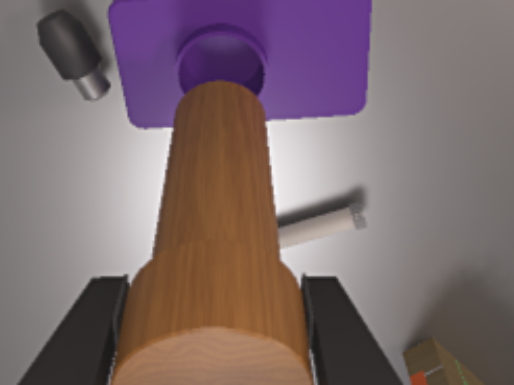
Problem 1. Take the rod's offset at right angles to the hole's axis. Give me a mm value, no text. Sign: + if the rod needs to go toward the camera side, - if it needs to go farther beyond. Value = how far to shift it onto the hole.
7
